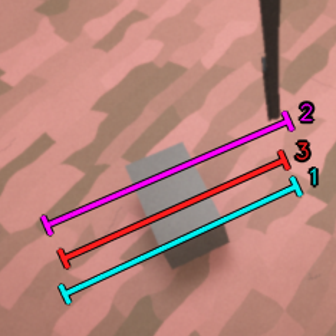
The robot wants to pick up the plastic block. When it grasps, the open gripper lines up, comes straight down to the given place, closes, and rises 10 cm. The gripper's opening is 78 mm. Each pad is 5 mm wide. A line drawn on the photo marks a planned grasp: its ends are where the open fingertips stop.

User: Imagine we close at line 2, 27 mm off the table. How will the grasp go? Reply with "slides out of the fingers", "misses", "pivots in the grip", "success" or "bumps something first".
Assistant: misses
